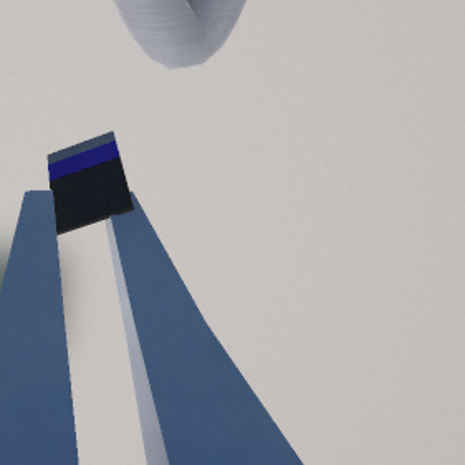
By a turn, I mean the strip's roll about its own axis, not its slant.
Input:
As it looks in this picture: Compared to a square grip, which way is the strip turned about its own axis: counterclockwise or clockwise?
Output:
counterclockwise
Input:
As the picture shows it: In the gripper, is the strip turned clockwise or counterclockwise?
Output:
counterclockwise
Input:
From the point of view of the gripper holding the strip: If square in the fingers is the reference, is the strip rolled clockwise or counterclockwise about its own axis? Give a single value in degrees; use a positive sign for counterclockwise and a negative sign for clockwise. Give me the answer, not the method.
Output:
23
